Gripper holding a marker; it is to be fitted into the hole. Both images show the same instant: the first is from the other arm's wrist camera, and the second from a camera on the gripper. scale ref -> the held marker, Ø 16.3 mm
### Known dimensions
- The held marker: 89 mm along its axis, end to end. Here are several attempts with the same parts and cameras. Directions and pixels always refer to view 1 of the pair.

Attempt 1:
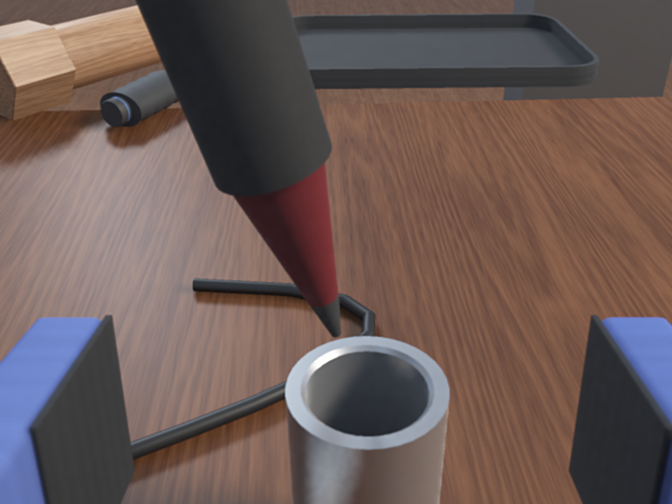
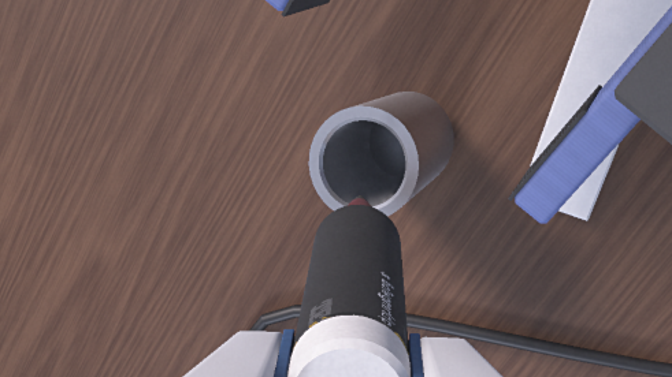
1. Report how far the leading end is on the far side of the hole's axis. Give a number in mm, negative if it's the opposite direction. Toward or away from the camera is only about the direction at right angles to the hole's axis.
4

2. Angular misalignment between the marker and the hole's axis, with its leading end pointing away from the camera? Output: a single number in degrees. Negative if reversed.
3.8

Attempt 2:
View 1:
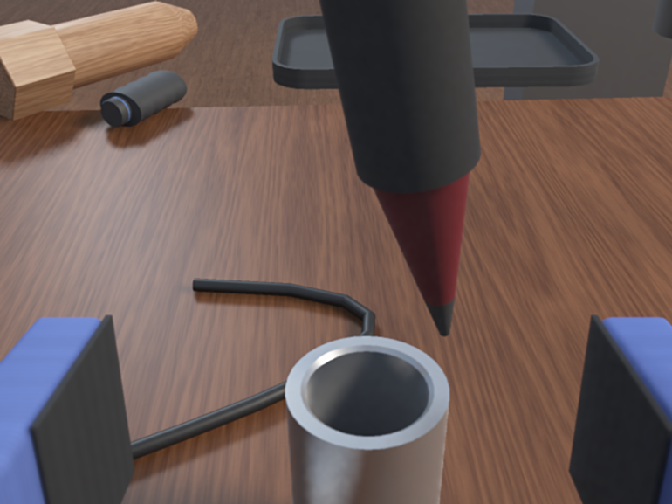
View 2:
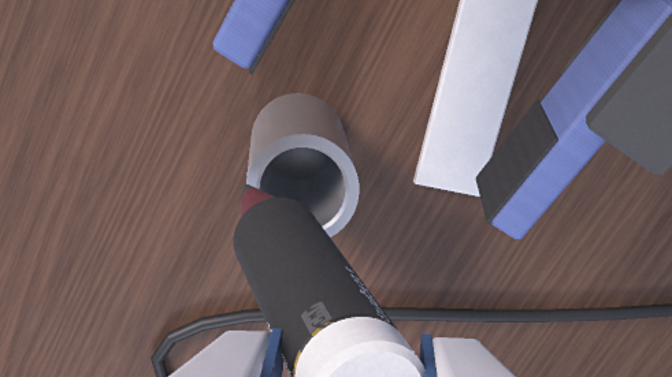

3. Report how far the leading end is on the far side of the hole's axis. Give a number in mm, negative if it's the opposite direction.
5

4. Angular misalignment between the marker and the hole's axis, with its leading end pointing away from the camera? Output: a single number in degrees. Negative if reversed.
6.1

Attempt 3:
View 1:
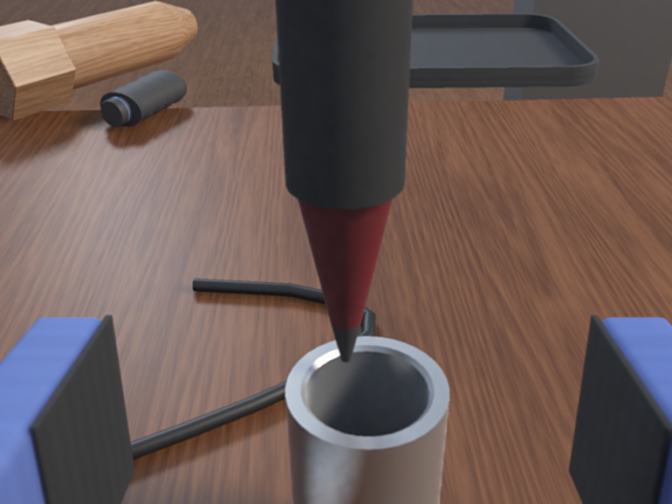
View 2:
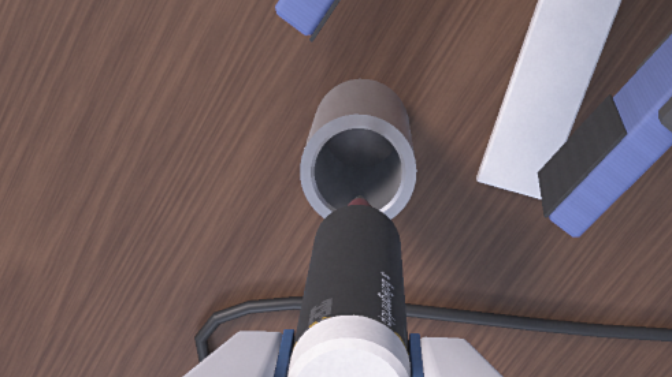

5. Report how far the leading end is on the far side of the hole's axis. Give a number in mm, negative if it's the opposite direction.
4

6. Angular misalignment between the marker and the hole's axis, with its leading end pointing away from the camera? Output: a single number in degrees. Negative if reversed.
0.0

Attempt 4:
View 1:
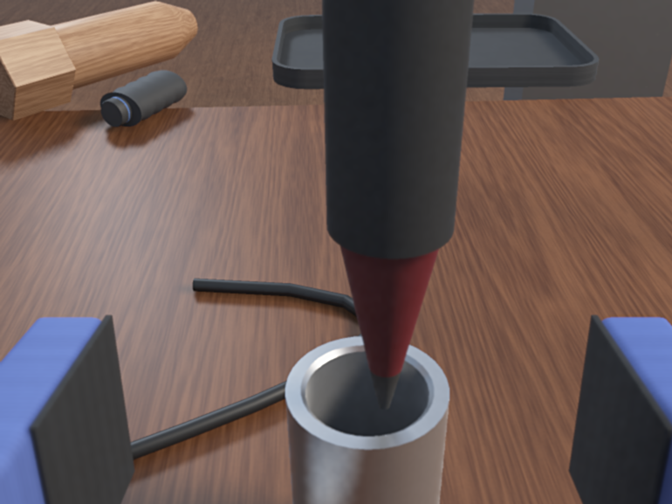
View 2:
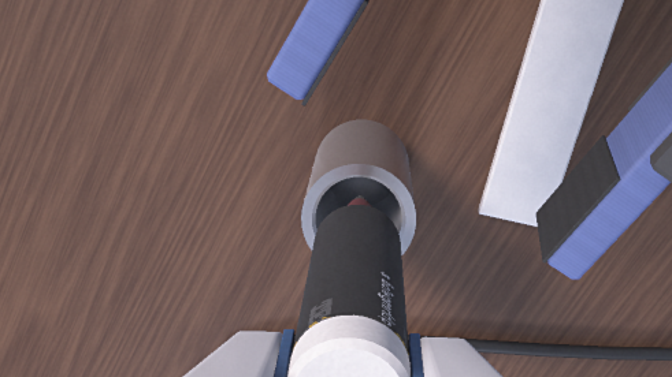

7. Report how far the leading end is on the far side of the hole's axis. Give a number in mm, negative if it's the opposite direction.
-4

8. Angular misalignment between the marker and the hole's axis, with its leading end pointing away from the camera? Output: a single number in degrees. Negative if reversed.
0.0

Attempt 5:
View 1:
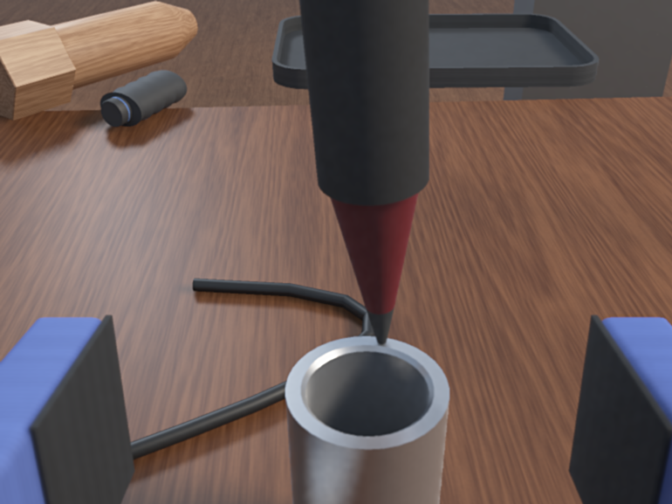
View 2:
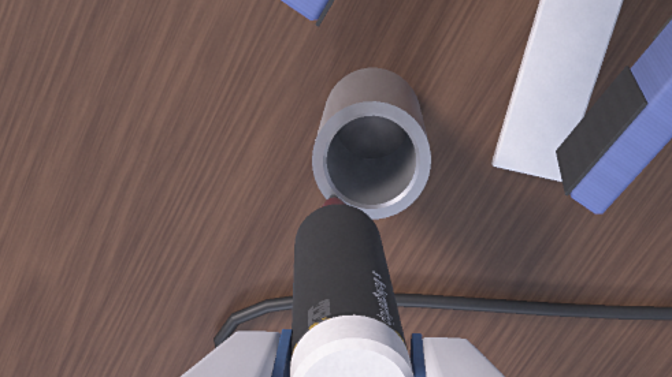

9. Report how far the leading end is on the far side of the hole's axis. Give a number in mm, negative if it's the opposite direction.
11

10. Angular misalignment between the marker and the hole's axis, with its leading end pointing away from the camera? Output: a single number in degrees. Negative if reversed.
2.3
